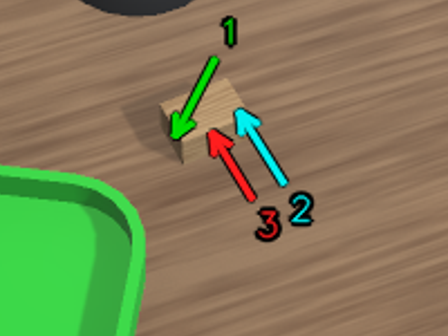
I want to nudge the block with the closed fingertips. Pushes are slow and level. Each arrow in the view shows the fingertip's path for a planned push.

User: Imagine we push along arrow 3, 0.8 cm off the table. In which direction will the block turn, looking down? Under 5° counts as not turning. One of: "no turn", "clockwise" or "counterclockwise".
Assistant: no turn
